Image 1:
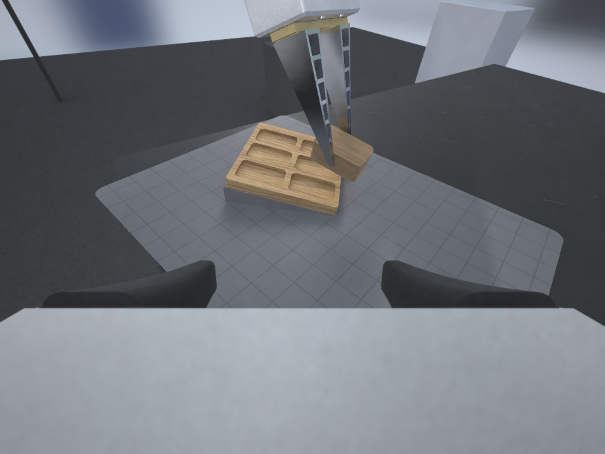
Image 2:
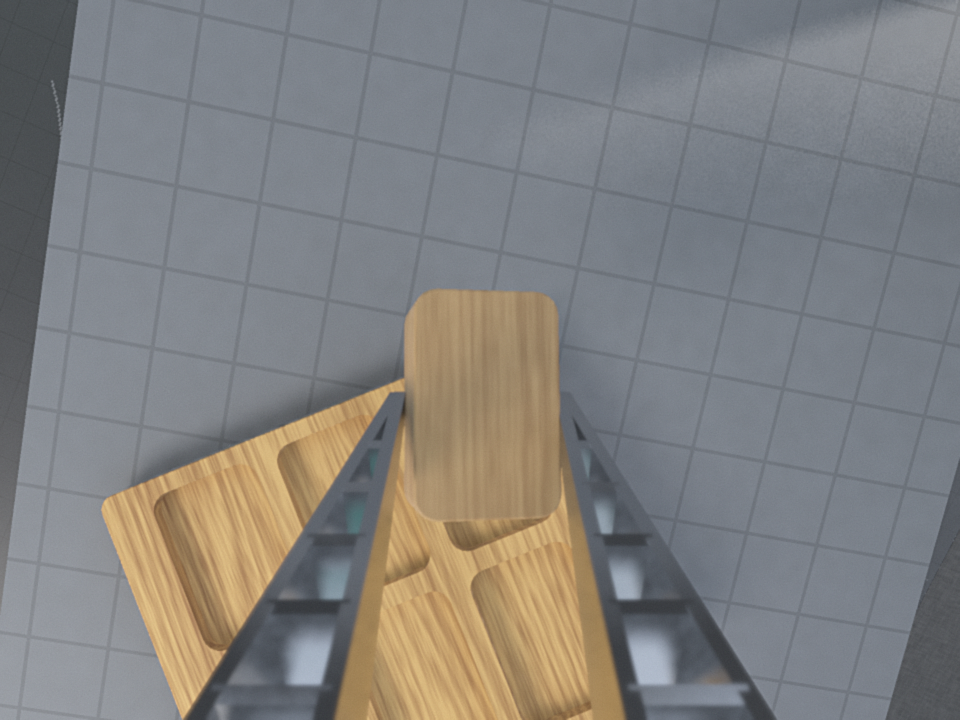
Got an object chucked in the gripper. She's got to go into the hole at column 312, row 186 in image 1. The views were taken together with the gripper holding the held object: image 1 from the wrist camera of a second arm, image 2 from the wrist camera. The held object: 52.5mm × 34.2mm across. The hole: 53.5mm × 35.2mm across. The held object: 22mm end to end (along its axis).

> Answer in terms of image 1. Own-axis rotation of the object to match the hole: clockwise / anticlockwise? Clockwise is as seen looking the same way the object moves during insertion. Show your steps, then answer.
Across its leading end, its midline runs from (317, 149) to (360, 173)
Matched to the hole, that would run from (313, 154) to (362, 167)
So it's rolled about 22° clockwise
Answer: anticlockwise

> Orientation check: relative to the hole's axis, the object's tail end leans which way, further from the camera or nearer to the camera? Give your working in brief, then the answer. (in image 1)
Leading end at (338, 161)
20 mm back along its center line: (343, 146)
If it were straight, that would be at (344, 143)
The difference has a component of 2.1 px nearer to the camera
At about 0.49 px/mm, that's 2.1 / 0.49 = 4.3 mm
Its tail end leans asin(4.3 / 20) = 12° that way, so its leading end points further from the camera
Answer: nearer

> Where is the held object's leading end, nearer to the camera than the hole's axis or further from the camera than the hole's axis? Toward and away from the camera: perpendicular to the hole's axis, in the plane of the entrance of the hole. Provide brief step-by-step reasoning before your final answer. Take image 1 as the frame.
Leading end at (338, 161), hole at (312, 186)
Gap along the axis ≈ 42.7 mm
Pushed straight in, it lands at (327, 193)
Its miss has a component of 2.2 px nearer to the camera
Scale that way ≈ 0.53 px/mm
Offset = 2.2 / 0.53 = 4.2 mm
Answer: nearer

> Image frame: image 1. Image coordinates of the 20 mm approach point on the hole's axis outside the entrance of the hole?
(316, 171)

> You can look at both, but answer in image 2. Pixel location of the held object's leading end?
(470, 405)

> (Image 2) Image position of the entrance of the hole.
(476, 458)

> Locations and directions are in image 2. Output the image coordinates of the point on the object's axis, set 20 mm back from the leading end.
(487, 403)

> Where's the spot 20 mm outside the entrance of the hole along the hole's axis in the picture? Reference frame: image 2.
(476, 466)

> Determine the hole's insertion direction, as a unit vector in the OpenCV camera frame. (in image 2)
[0.00, 0.02, 1.00]

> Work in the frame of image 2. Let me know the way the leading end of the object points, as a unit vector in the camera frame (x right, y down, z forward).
[-0.20, 0.09, 0.97]

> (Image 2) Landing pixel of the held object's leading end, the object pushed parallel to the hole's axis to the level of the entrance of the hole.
(472, 399)

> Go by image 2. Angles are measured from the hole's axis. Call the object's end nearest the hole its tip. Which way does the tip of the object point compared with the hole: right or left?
Left

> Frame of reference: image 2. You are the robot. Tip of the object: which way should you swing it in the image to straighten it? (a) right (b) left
a

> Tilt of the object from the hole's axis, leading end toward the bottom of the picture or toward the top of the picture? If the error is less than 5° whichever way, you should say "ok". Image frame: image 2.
ok
